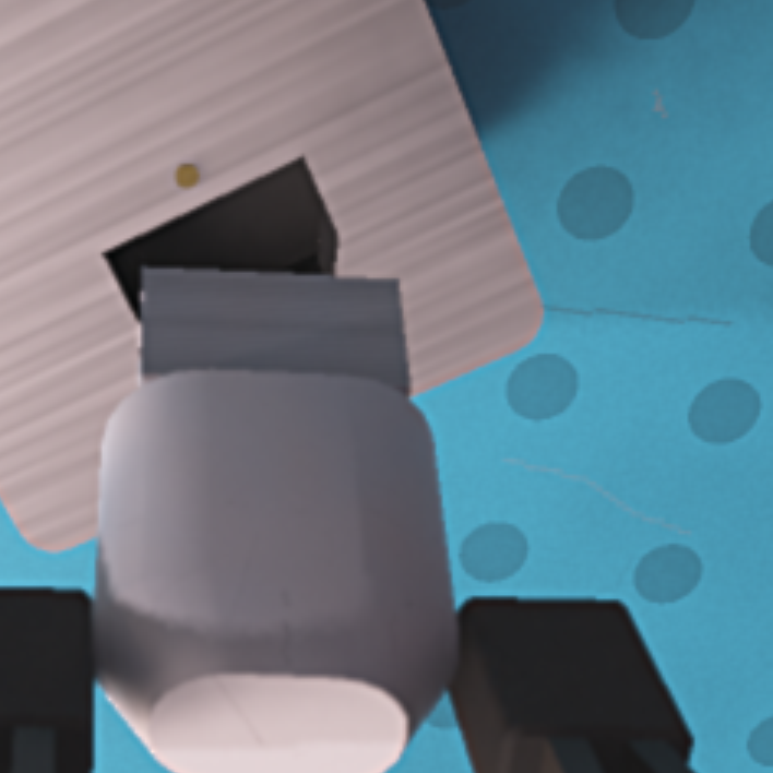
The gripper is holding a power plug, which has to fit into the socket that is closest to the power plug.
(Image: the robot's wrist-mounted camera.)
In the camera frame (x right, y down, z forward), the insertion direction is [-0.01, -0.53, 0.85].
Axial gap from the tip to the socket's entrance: 26 mm
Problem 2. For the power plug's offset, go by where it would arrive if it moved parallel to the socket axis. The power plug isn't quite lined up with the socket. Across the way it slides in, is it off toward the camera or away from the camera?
toward
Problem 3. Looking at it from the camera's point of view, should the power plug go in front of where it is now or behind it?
behind
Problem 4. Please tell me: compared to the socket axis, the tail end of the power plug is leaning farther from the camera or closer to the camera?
Farther
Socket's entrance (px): [232, 270]
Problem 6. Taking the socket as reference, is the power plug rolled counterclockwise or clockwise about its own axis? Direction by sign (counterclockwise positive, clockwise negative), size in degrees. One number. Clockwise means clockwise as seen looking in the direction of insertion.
-28
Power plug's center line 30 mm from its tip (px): [273, 648]
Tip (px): [262, 339]
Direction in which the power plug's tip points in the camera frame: [0.04, -0.74, 0.68]
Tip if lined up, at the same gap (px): [258, 397]
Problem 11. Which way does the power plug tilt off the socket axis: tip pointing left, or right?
Right
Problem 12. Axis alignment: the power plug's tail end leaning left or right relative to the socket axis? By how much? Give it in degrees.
Left, 6 degrees
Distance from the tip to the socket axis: 4 mm
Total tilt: 16 degrees
